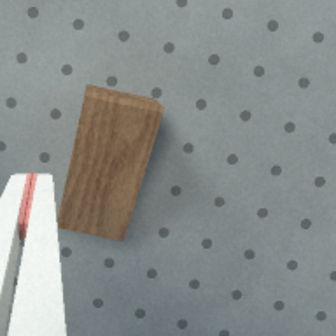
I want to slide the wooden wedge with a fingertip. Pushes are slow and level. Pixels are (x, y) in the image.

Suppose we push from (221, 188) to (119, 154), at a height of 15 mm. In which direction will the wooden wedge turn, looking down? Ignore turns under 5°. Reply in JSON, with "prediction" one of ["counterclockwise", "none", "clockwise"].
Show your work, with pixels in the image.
In the image, it goes mostly left.
The center of mass is at (110, 148).
The push's line passes through the center of mass.
Pushing left, through the center of mass, slides it with almost no turn.
Answer: {"prediction": "none"}
